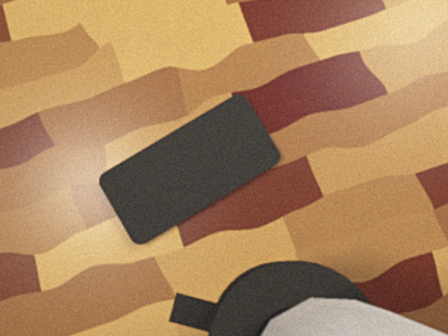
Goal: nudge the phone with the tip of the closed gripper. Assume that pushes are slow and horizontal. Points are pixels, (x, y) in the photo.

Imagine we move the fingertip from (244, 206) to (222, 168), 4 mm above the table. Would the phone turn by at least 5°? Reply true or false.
true
